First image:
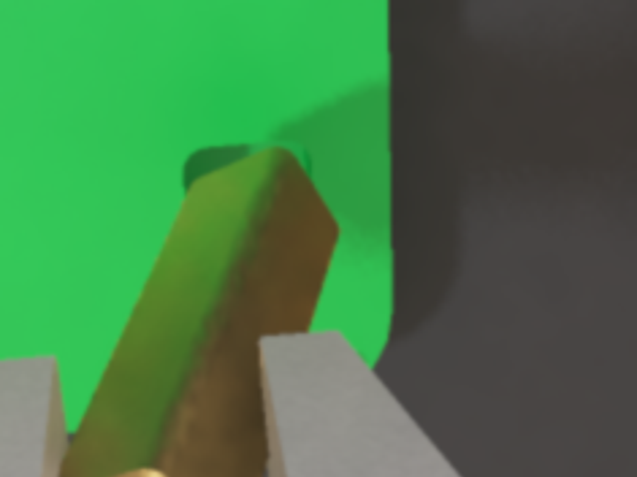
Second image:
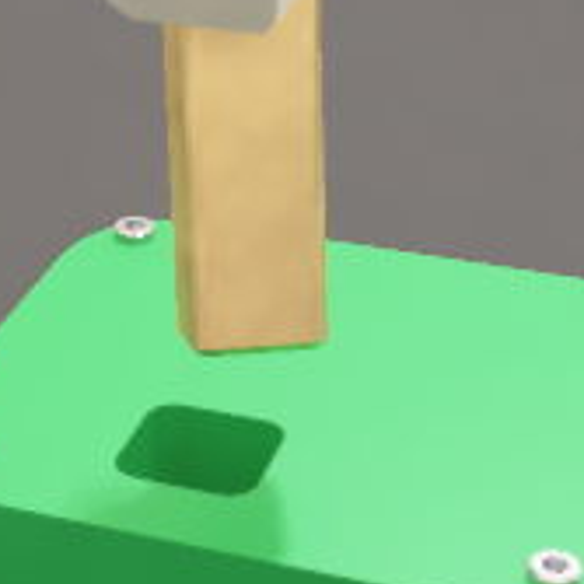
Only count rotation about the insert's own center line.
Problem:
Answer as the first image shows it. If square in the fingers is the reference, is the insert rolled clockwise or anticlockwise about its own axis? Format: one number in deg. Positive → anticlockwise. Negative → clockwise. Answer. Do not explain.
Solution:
28.7
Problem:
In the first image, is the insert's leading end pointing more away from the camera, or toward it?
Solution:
Away
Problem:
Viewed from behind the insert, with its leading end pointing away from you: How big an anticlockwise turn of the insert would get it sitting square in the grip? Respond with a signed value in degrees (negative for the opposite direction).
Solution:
-28.7
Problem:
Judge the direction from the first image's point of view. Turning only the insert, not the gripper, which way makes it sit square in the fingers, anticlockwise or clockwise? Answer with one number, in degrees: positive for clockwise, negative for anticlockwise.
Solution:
28.7
